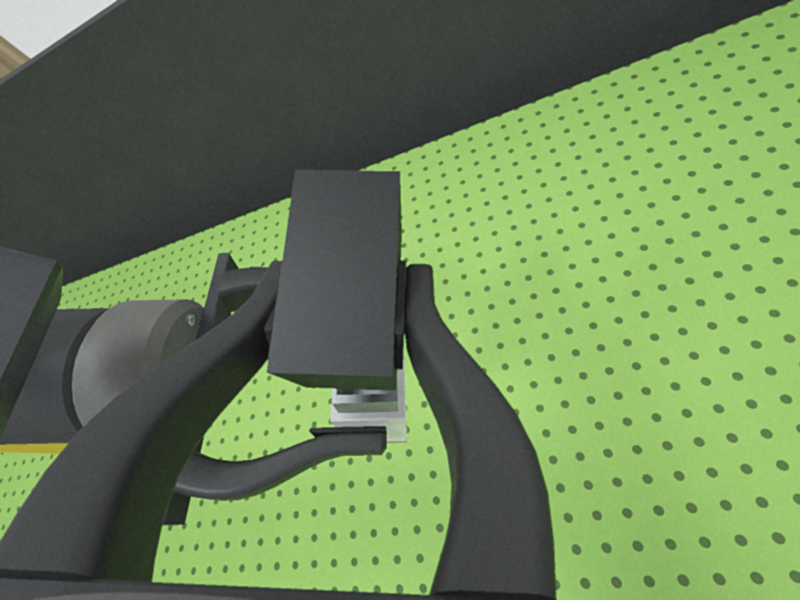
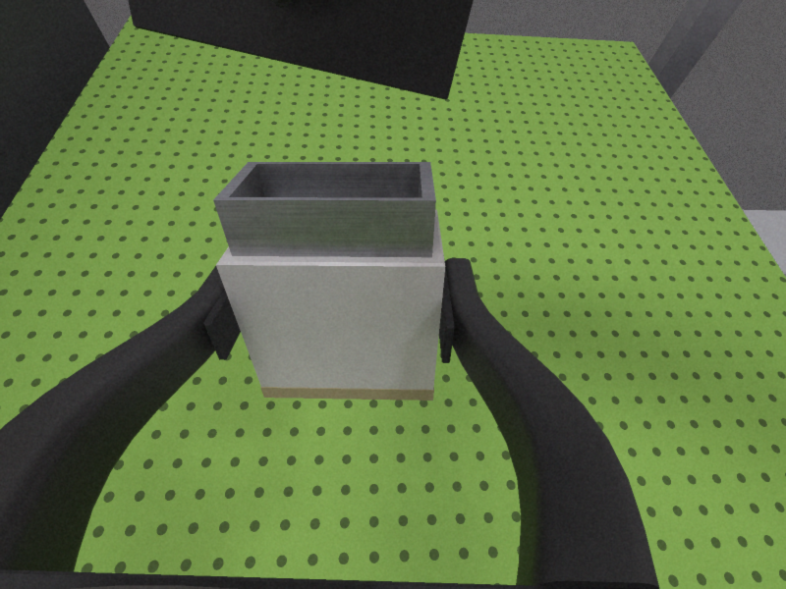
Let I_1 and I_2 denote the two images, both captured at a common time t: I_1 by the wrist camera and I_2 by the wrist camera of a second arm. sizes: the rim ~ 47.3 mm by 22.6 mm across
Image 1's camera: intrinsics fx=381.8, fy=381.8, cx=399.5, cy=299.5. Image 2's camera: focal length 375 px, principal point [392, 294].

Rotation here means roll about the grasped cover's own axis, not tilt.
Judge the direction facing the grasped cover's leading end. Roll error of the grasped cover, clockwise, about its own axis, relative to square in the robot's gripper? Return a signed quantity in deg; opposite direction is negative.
0
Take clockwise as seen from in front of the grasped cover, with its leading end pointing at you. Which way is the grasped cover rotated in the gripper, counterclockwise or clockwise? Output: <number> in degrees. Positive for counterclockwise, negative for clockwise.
0
